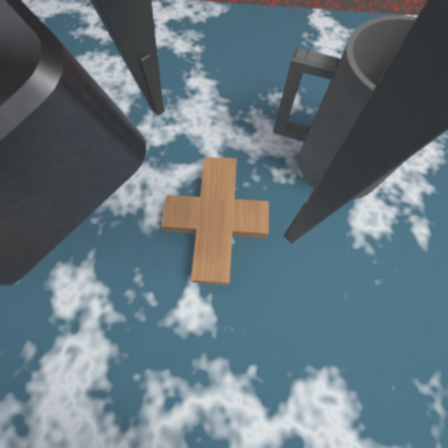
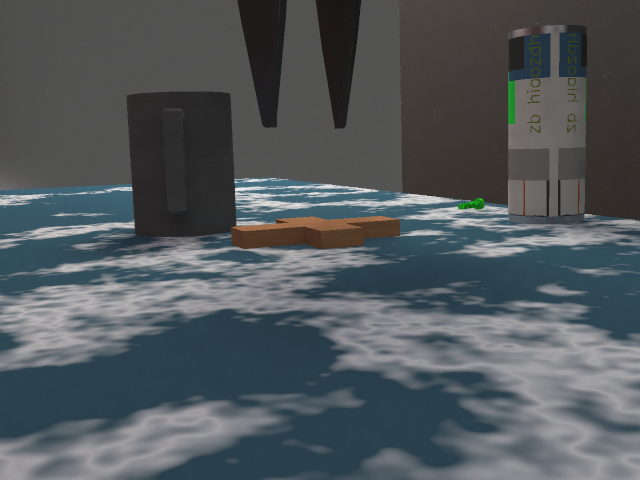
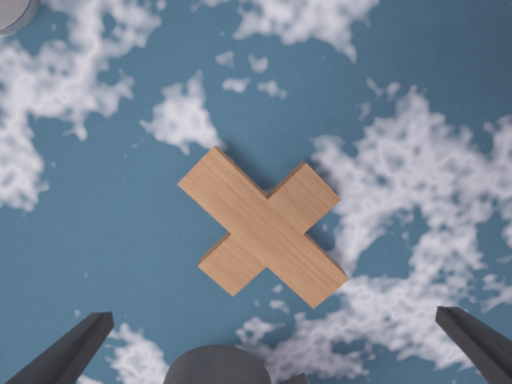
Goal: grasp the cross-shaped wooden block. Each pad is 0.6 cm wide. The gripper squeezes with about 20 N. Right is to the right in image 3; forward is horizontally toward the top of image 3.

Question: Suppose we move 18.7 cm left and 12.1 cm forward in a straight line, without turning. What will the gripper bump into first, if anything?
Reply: The can
